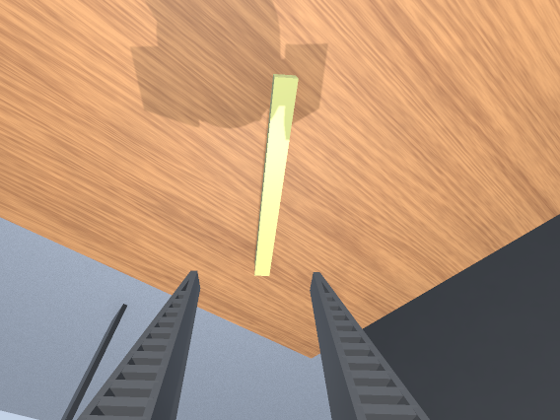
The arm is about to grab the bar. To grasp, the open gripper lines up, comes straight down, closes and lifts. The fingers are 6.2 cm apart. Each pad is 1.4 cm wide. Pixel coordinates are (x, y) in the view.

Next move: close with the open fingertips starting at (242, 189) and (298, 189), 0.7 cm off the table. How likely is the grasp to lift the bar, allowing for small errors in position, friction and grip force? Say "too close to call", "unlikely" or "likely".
likely
